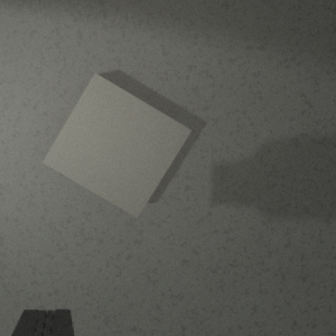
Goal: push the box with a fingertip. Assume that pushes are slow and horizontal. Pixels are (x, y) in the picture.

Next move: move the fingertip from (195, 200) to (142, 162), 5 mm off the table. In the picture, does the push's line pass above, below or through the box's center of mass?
Through it

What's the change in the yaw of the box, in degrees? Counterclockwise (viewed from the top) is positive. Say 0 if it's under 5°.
0
